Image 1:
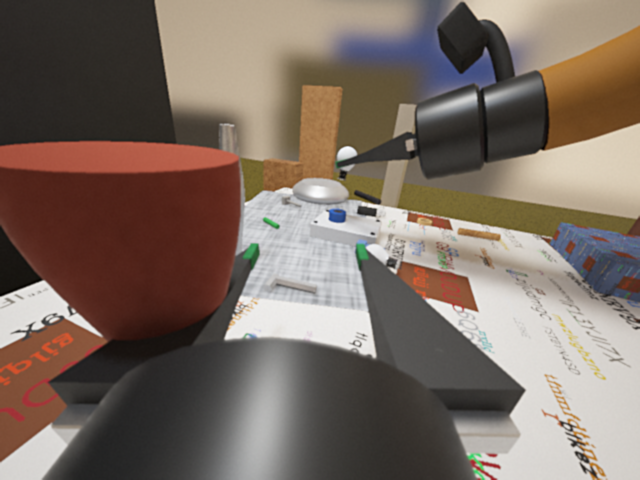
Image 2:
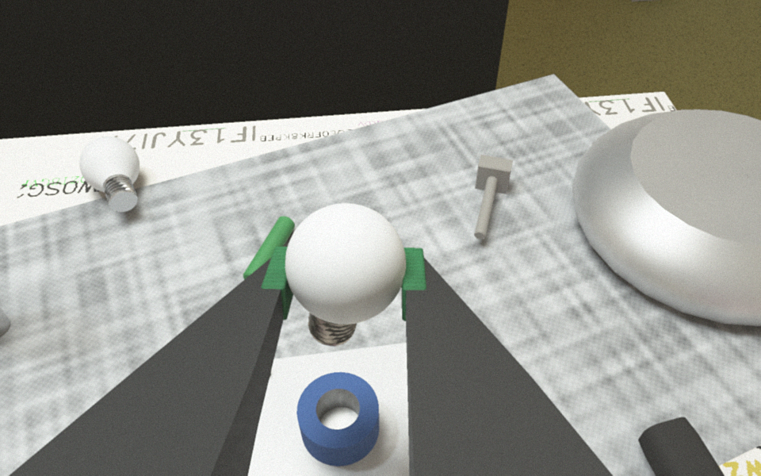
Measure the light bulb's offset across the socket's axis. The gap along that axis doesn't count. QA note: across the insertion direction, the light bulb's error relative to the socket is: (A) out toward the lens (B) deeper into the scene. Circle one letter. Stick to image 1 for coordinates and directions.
B

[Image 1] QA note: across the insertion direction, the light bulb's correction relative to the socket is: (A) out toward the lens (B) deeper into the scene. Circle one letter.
A

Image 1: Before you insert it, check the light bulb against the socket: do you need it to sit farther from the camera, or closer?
Closer

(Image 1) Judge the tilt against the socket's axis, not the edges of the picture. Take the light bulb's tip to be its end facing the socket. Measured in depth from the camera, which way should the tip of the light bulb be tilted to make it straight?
Away from the camera

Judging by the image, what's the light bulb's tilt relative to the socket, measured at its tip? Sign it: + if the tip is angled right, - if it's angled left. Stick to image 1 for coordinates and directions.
-8°

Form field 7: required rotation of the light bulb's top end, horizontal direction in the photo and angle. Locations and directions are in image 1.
Left, 8°

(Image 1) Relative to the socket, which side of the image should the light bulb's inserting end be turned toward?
Right
